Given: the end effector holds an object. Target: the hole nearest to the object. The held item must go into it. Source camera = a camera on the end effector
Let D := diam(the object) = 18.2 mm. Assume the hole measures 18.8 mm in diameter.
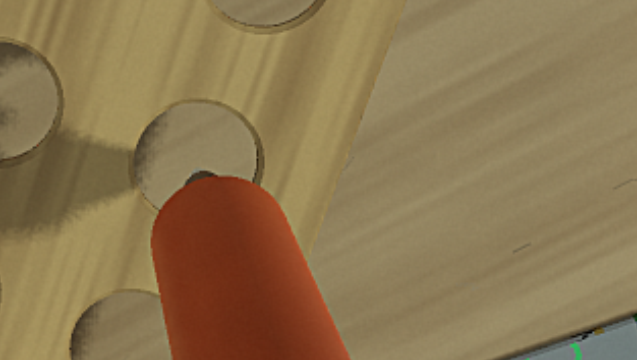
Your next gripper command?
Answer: It's lined up and straight, so guide it straight in.
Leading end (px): [198, 173]
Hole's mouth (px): [196, 164]
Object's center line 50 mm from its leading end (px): [235, 289]
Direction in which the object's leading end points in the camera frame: [0.04, -0.26, 0.97]
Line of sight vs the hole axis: 17°
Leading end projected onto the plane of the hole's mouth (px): [195, 165]
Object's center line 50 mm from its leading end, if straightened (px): [235, 289]
